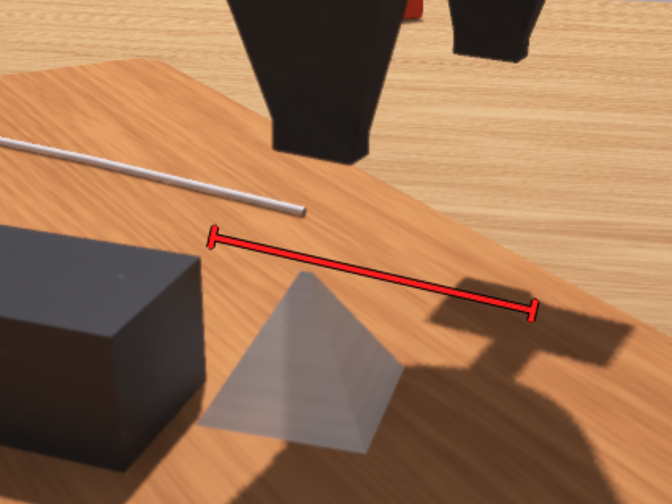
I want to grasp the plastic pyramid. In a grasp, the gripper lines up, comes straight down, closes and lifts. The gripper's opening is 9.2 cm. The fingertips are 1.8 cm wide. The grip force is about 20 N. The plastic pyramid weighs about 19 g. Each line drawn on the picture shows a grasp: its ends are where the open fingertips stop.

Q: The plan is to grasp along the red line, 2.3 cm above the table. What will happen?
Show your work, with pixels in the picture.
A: Open fingertips: (212, 237) and (533, 310)
Way in: clear.
Between the pads: nothing. They close 1.1 cm to the side of it.
Answer: The fingers miss it, and close on air.
